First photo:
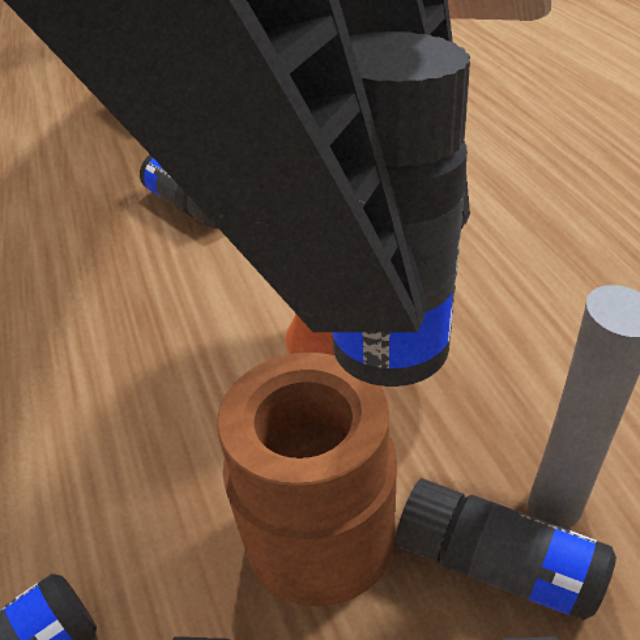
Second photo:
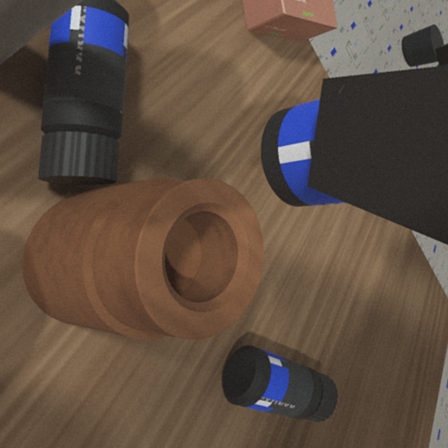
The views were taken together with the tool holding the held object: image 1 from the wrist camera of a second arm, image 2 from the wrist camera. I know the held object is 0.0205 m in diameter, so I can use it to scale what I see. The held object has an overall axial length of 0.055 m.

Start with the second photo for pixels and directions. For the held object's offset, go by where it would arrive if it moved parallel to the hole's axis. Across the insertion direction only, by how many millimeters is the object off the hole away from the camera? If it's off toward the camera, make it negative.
+1 mm
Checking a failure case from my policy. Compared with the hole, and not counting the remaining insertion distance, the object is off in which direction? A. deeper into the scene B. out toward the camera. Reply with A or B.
A
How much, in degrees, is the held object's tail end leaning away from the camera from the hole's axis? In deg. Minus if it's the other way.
0
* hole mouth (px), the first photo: (302, 412)
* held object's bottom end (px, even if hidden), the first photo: (391, 351)
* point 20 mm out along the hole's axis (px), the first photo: (293, 345)
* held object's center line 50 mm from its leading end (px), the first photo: (394, 88)
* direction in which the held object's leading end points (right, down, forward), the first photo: [0.02, 0.58, 0.81]
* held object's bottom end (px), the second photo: (288, 158)
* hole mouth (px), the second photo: (209, 255)
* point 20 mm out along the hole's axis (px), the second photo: (271, 256)
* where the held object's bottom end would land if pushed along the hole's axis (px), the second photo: (209, 172)
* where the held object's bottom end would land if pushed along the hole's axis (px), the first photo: (389, 440)
